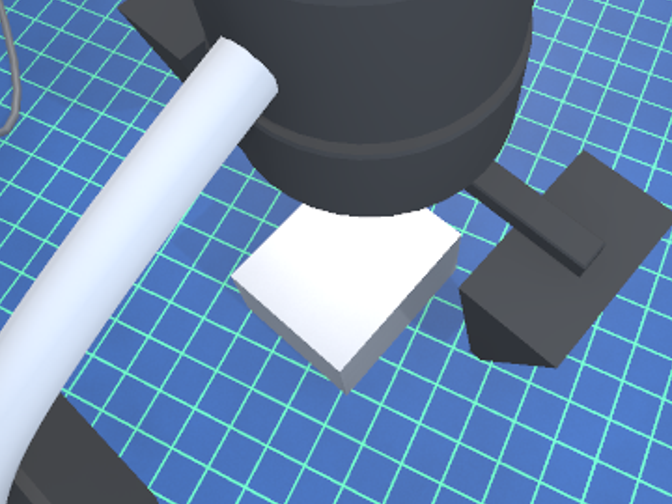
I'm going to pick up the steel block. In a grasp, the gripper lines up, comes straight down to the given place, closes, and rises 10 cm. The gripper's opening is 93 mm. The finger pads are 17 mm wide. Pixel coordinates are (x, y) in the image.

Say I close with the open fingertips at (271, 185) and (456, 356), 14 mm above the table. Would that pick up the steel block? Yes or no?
Yes
